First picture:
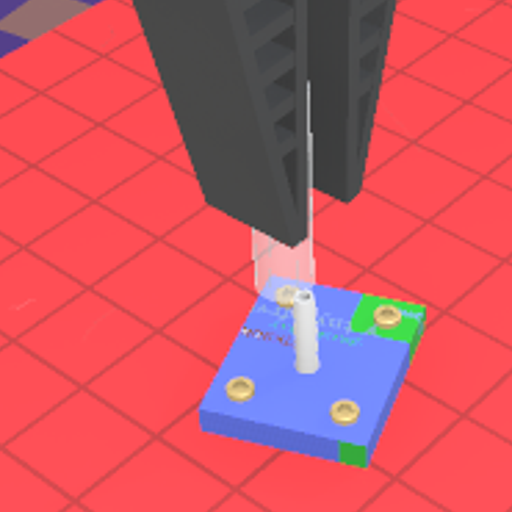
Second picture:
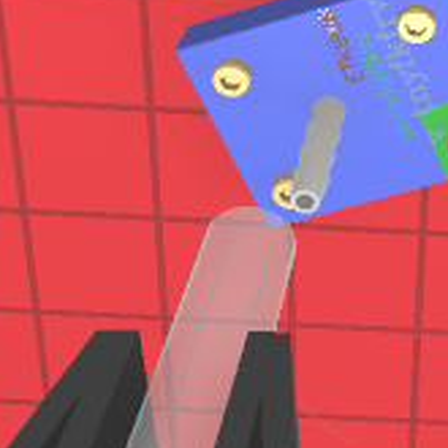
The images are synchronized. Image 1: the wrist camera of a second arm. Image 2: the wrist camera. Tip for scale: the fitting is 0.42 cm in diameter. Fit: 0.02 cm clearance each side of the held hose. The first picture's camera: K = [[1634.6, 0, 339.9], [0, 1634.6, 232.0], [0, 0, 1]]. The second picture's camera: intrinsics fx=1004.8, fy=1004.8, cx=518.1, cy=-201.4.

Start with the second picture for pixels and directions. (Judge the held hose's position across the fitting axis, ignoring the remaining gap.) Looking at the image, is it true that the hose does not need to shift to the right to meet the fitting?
No

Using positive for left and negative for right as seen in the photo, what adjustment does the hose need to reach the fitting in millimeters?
-4.3 mm

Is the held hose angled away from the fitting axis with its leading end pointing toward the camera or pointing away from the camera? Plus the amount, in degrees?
Toward, 1.2°
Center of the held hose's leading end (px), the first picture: [284, 283]
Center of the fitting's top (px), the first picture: [304, 296]
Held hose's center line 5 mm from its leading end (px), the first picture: [283, 260]
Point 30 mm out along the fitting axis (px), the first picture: [297, 150]
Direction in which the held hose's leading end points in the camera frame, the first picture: [0.01, 0.76, 0.65]
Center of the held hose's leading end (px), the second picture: [252, 239]
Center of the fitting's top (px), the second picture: [304, 201]
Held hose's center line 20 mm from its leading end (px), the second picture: [196, 417]
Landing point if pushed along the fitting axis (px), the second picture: [265, 199]
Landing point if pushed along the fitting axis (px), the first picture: [286, 310]
